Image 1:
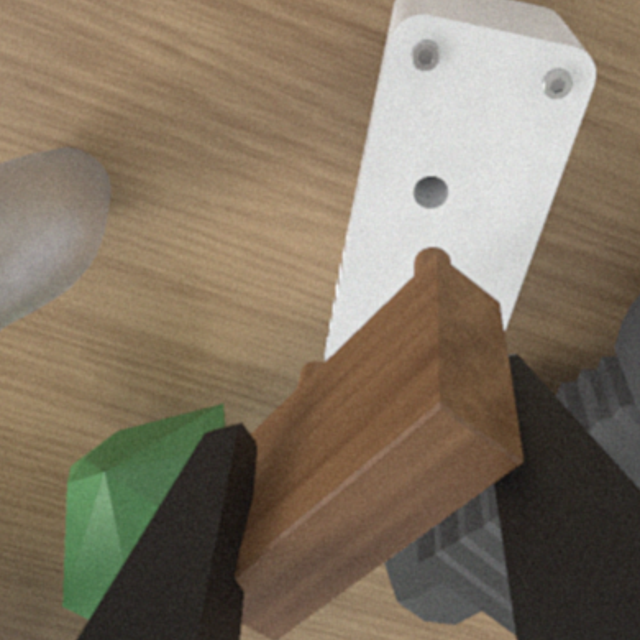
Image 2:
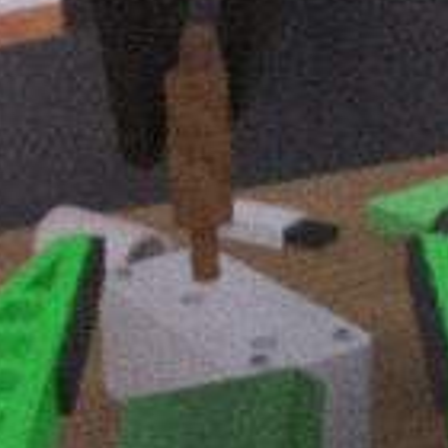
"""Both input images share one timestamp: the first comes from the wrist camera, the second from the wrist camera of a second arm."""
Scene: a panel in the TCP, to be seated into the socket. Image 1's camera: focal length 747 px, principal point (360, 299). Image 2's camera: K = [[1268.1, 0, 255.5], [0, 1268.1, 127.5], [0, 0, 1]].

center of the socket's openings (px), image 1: (411, 264)
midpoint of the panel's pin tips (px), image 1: (372, 319)
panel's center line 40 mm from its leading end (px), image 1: (347, 525)
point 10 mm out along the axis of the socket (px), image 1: (411, 295)
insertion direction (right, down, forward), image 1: [0.06, -0.53, 0.84]
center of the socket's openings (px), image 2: (226, 319)
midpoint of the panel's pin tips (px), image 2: (202, 252)
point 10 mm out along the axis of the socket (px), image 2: (224, 275)
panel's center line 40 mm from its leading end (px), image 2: (191, 58)
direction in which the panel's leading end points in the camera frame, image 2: [0.04, 0.96, 0.28]
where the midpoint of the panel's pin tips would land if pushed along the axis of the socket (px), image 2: (206, 329)
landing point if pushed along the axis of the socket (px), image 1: (376, 265)

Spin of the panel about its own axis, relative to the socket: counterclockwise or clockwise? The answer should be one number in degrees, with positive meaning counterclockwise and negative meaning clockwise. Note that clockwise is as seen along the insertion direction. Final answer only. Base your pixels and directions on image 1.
-28

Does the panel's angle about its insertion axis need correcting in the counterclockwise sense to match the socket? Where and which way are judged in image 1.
Yes.

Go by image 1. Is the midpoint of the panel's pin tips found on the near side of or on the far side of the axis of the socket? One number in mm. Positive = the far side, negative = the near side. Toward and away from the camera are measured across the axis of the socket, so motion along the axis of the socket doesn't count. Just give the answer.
0.4

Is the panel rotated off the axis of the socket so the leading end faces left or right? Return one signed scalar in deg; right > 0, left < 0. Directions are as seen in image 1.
1

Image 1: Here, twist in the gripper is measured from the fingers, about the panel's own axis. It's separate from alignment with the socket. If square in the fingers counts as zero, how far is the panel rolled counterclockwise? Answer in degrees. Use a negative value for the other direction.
30

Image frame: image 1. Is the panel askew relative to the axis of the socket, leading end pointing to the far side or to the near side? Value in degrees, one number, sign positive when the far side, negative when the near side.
0
